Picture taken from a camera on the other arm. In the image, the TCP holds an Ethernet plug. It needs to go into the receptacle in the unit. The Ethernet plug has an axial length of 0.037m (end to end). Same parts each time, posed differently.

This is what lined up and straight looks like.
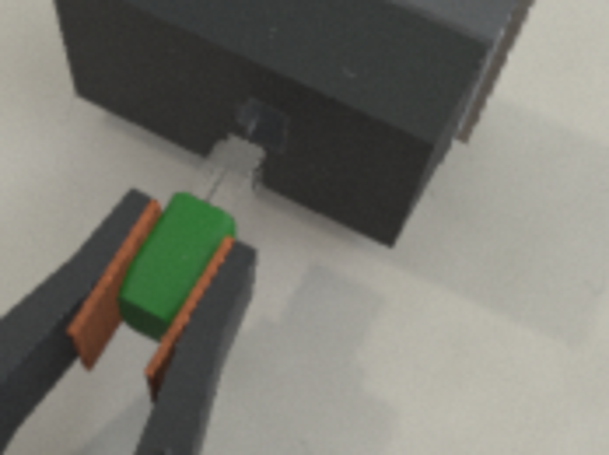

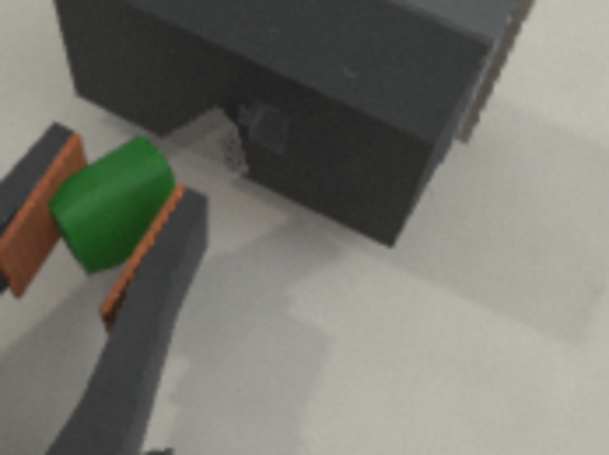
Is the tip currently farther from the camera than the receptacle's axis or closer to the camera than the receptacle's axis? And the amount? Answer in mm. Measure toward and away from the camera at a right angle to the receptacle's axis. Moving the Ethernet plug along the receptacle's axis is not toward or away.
farther, 5.5 mm
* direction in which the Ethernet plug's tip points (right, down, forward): [0.84, -0.53, 0.13]
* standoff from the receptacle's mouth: 2.8 mm

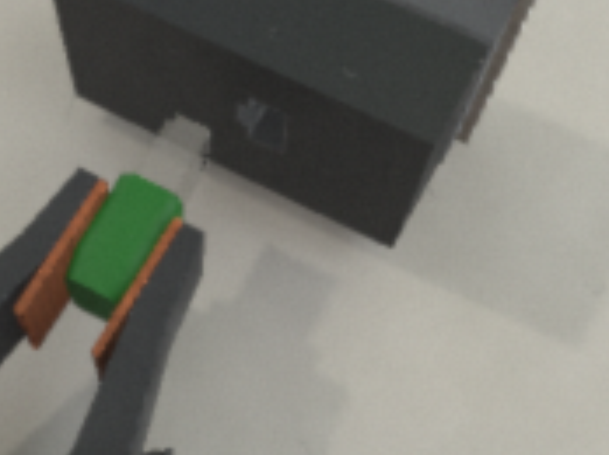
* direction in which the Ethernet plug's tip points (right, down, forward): [0.48, -0.84, 0.25]
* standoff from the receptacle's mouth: 8.6 mm

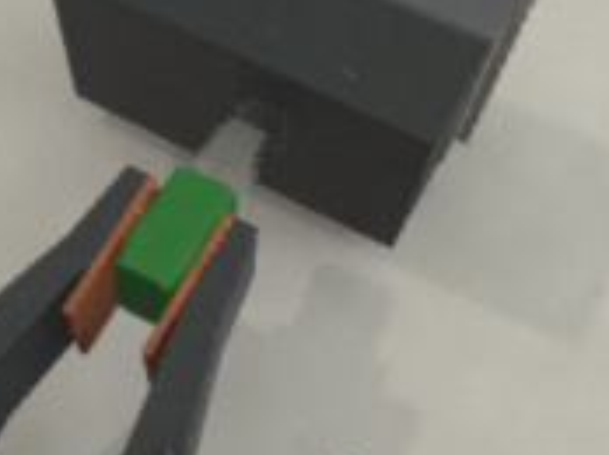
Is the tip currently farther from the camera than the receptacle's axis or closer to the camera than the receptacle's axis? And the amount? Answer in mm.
closer, 1.8 mm
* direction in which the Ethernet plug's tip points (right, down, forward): [0.48, -0.78, 0.40]
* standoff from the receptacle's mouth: 6.5 mm

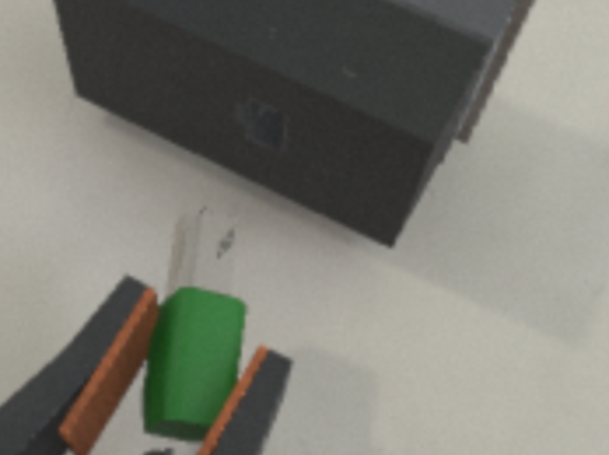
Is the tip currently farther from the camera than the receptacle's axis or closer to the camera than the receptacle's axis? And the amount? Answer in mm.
closer, 3.9 mm
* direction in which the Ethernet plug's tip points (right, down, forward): [0.12, -0.95, 0.27]
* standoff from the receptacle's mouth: 24.1 mm

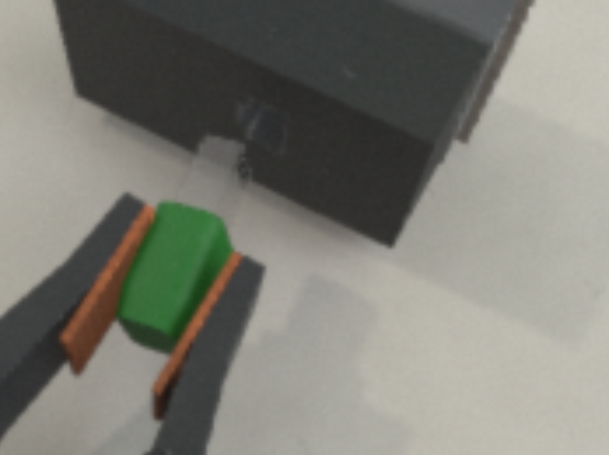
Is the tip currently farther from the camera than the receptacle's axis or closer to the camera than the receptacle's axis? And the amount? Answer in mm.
closer, 2.0 mm
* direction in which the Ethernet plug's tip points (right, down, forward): [0.38, -0.90, 0.23]
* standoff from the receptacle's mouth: 9.9 mm
